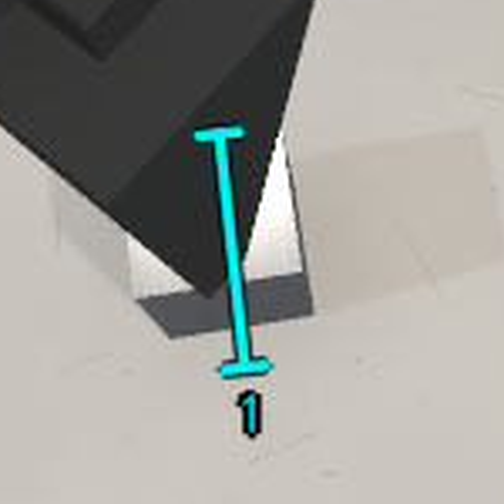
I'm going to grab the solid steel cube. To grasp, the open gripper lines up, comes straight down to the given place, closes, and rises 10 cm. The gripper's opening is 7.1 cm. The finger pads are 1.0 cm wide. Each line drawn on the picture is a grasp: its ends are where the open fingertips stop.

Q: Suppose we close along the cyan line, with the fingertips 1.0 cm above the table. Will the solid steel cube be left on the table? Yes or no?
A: No
